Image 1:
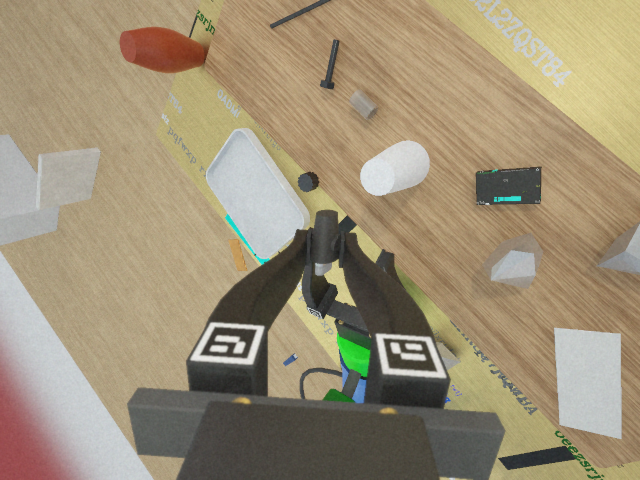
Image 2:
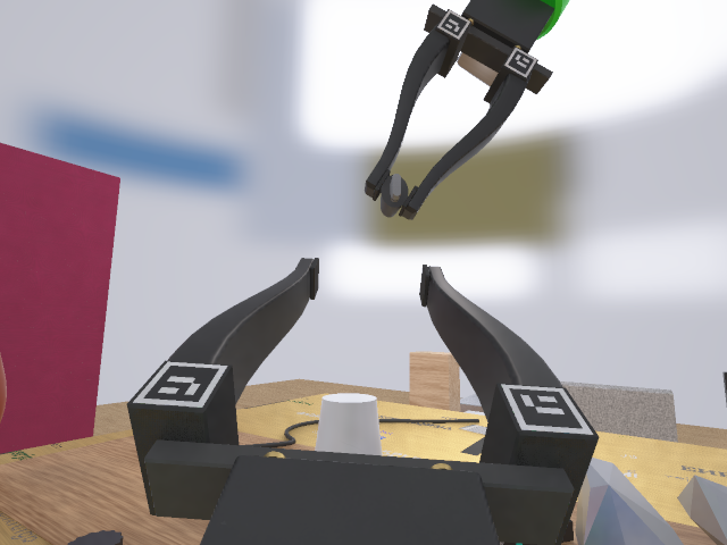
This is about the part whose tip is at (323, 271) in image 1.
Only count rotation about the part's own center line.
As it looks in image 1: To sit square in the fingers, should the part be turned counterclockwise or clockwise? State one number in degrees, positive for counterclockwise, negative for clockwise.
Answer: +30.9
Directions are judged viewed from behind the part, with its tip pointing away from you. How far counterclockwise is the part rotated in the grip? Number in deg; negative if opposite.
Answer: -30.9
